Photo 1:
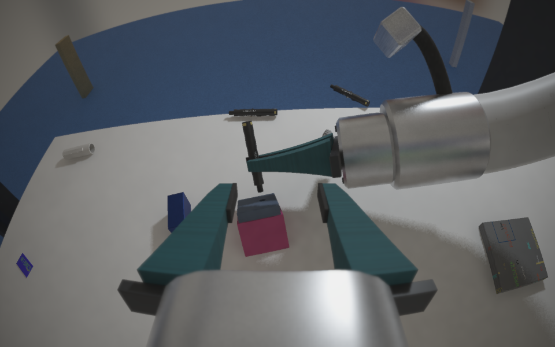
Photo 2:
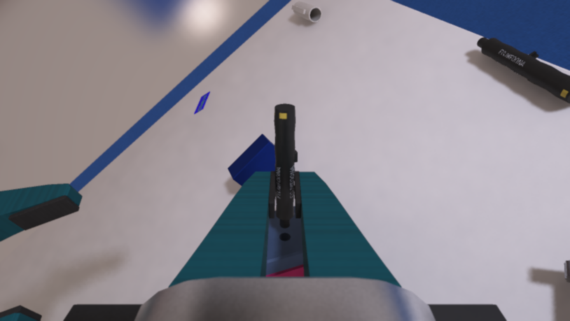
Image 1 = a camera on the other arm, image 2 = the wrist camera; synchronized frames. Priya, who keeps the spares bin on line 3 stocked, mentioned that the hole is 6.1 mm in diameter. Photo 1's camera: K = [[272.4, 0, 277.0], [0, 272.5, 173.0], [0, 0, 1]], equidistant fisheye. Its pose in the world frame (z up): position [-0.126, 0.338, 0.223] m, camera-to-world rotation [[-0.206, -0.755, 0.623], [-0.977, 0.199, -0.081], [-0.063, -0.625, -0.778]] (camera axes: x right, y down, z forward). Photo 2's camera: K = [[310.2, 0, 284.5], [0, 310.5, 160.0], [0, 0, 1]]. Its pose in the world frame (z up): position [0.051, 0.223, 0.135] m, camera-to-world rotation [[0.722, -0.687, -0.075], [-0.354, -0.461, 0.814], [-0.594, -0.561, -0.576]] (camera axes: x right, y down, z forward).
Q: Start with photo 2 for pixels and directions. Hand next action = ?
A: It's lined up and straight, so push it straight in.
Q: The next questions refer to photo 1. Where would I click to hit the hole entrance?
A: (262, 200)
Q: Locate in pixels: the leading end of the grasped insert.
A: (260, 191)
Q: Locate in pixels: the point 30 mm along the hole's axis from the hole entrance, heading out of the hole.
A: (255, 168)
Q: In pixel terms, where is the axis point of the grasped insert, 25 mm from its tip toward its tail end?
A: (255, 164)
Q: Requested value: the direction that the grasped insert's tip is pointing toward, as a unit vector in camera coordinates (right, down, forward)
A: [0.18, 0.96, 0.21]
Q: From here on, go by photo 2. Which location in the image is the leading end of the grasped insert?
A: (284, 224)
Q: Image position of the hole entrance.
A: (284, 236)
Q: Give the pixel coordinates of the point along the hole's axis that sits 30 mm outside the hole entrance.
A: (284, 189)
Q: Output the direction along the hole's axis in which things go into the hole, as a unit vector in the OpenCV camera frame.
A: [0.00, 0.87, 0.49]
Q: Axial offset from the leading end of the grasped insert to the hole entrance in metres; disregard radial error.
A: 0.0081 m
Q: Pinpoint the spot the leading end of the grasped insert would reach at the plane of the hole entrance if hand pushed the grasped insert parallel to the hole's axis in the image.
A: (284, 236)
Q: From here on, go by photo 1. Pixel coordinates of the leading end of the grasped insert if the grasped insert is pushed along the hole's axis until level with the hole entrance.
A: (262, 200)
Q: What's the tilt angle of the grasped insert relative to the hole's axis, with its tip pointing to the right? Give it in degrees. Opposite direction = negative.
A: 0
